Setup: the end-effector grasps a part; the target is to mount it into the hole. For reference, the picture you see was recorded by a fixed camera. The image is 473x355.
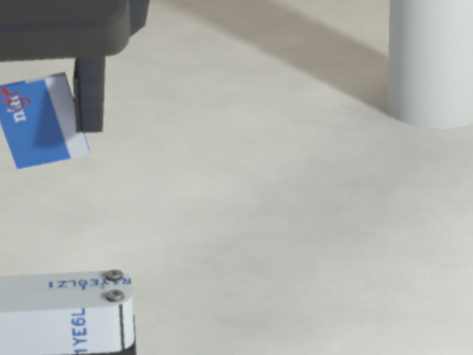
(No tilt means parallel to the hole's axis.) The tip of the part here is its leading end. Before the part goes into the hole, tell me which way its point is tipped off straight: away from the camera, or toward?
Away
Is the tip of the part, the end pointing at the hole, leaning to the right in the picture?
Yes
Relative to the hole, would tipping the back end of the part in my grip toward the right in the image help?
Yes
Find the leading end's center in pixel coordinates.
[53, 161]
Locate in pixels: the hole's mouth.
[67, 288]
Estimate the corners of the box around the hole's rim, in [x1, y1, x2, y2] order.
[30, 285, 104, 292]
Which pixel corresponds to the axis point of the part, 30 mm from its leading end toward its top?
[28, 86]
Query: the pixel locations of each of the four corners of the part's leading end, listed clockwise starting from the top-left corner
[17, 166], [90, 151], [90, 155], [17, 170]
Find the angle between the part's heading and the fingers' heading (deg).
19°
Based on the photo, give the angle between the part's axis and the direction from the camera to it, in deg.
53°
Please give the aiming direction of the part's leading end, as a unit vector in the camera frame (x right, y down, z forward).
[0.21, 0.73, 0.65]
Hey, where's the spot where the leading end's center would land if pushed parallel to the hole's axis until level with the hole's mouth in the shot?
[63, 287]
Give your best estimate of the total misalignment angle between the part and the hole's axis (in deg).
18°
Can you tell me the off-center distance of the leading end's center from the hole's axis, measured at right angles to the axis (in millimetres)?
2.0 mm
